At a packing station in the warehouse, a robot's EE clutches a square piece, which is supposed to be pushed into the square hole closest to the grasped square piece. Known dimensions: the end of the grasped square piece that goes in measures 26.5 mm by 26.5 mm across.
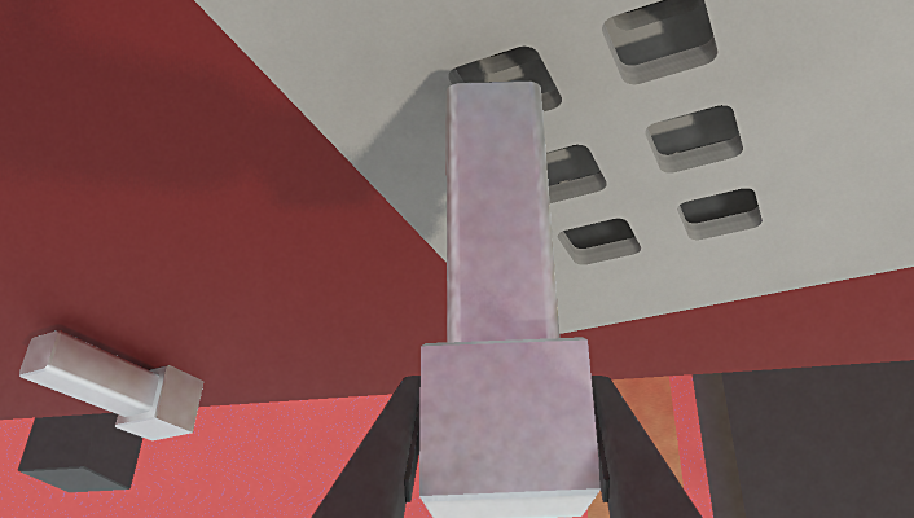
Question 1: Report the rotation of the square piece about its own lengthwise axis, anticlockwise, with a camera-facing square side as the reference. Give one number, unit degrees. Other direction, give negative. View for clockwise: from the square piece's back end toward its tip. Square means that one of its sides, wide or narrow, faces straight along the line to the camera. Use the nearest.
-1

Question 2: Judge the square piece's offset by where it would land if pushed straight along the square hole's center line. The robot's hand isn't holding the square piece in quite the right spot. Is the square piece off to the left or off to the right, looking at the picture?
It's off to the left.

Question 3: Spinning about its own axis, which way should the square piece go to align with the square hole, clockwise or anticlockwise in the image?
It should go anticlockwise.

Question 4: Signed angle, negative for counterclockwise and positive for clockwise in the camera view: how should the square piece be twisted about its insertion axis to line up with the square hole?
-23°

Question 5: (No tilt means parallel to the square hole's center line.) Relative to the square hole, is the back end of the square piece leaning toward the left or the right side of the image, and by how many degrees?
Toward the right side, 2 degrees

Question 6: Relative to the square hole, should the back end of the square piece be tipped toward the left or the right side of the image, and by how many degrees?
Toward the left side, 2 degrees

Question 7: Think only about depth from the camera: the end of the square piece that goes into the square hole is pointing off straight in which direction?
Toward the camera

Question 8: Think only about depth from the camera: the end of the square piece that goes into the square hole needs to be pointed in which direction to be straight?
Away from the camera

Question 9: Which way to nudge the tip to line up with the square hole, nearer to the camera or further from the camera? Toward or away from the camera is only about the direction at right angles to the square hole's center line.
Further

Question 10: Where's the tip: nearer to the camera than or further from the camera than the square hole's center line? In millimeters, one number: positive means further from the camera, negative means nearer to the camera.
-1.6

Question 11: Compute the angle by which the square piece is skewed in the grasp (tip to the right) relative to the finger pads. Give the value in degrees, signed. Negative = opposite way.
-2

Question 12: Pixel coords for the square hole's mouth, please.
[506, 88]

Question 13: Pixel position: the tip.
[493, 108]

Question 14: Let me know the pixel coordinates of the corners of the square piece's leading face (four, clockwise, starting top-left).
[449, 83], [537, 80], [533, 130], [454, 133]

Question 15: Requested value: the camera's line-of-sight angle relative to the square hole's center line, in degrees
46

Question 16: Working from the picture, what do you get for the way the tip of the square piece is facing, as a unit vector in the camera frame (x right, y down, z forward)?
[-0.04, -0.89, 0.45]

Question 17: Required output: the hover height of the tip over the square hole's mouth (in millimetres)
9.1

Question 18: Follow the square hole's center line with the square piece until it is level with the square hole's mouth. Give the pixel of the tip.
[493, 85]
